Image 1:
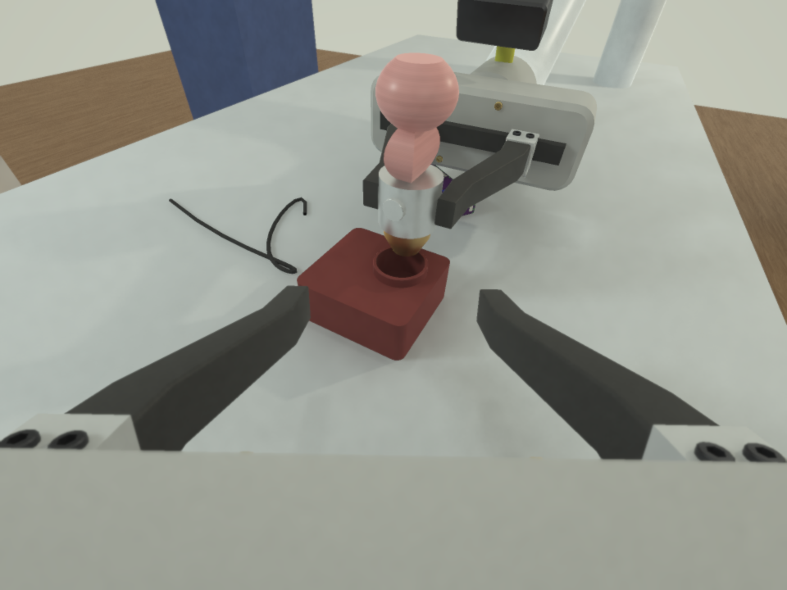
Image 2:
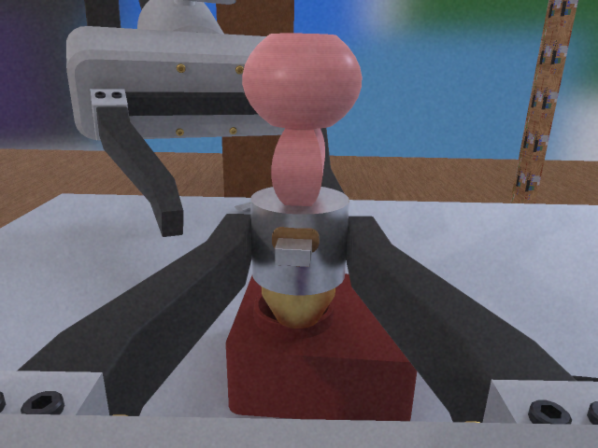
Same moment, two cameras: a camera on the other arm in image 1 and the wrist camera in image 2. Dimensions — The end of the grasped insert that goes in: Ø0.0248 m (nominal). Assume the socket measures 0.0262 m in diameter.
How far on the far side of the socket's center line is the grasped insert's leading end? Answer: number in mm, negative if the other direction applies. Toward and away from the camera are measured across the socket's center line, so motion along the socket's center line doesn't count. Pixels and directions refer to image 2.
-11
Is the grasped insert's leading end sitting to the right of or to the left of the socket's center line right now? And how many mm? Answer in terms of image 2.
Right, 2 mm
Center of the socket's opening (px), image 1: (400, 261)
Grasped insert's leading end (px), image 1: (405, 248)
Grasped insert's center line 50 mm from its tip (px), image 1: (412, 159)
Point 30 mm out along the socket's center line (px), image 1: (403, 212)
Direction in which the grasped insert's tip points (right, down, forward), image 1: [-0.03, 0.72, 0.69]
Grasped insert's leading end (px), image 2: (297, 316)
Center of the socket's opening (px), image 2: (293, 303)
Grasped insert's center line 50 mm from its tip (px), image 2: (300, 175)
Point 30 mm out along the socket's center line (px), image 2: (294, 227)
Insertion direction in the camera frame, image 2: [-0.02, 0.94, 0.35]
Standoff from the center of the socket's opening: 1 mm
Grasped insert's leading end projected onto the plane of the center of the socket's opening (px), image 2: (297, 319)
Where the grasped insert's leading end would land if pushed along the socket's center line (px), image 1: (405, 249)
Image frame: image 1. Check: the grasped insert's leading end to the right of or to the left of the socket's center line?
Right
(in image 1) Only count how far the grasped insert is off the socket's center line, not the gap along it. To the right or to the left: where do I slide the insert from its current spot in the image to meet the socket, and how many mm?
To the left, 2 mm
